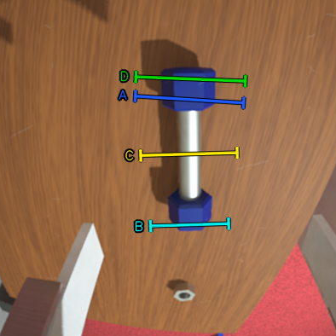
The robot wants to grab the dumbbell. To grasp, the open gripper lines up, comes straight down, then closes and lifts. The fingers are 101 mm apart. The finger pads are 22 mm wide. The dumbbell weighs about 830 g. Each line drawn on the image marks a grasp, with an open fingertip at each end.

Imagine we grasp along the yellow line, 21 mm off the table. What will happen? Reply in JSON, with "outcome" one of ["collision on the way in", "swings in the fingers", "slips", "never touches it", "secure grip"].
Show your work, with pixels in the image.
Open fingertips: (140, 155) and (237, 152)
Way in: clear.
The fingers overlap it by 13 mm from their tips.
Width at the pads: 23 mm
Once gripped, the pads press on it head-on.
Weight: about 830 g
Center of mass: (189, 154), 1 mm horizontally from the middle of where it's gripped
The pads can hold that.
Answer: {"outcome": "secure grip"}
